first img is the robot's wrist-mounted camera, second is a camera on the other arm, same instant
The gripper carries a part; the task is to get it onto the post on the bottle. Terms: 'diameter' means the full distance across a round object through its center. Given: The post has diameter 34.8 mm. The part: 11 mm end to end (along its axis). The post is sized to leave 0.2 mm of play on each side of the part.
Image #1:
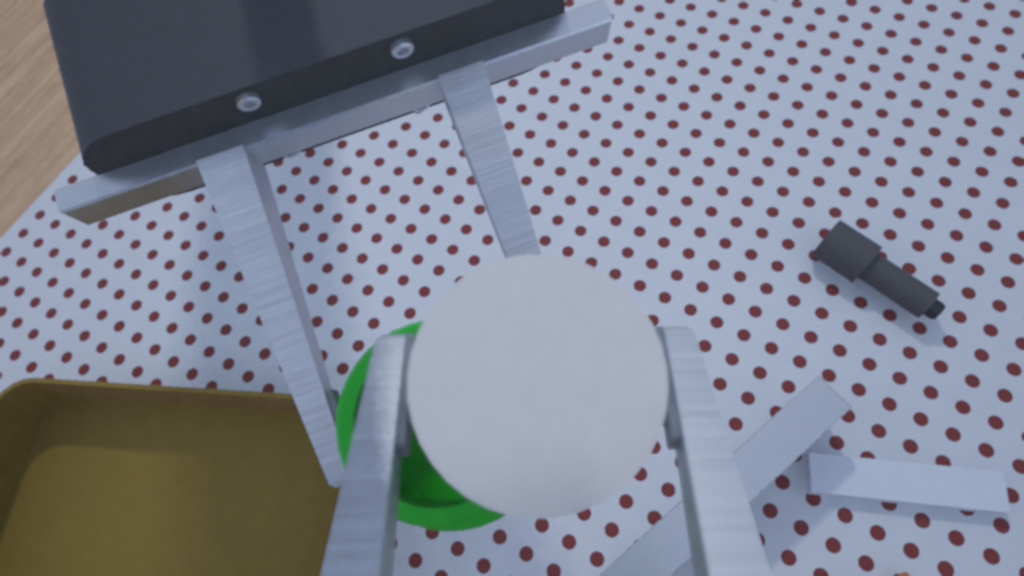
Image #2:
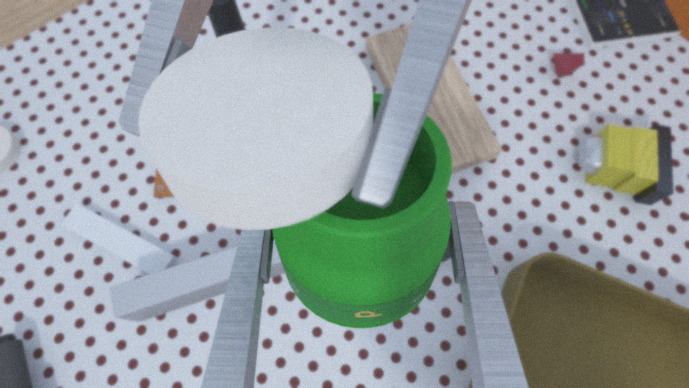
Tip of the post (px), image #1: (437, 419)
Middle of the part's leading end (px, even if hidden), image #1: (533, 383)
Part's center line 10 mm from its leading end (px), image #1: (537, 382)
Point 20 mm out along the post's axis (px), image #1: (418, 417)
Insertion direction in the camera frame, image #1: [0.02, 0.22, 0.97]
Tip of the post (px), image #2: (361, 155)
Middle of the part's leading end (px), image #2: (269, 141)
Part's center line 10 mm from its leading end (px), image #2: (257, 101)
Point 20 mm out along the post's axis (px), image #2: (362, 77)
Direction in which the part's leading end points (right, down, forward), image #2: [0.05, 0.59, 0.80]
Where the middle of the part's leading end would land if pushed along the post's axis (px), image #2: (272, 154)
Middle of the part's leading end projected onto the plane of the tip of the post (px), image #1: (533, 385)
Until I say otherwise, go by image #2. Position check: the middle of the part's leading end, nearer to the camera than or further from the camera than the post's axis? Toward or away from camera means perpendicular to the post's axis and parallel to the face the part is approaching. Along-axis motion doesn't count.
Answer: Further
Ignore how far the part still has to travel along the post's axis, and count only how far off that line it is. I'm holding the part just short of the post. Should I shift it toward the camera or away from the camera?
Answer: I should shift it toward the camera.
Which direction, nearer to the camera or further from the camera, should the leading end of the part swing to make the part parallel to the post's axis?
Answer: Further
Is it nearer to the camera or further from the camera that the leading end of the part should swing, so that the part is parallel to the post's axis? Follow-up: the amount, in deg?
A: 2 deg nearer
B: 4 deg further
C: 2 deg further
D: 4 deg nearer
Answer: B
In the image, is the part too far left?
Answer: Yes
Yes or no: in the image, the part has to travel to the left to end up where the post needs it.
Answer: No
